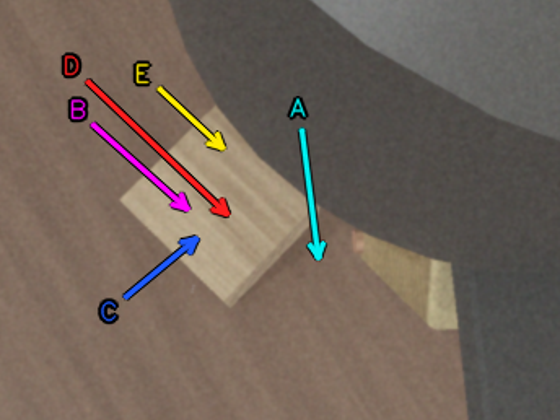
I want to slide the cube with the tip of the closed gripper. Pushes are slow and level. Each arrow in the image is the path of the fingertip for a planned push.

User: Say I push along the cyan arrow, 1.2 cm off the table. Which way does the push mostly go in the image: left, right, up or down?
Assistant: down

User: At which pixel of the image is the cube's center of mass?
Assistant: (226, 212)

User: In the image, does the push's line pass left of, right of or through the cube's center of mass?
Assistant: Right of it

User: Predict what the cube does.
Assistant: It slides, and turns clockwise by about 25° (seen from above).
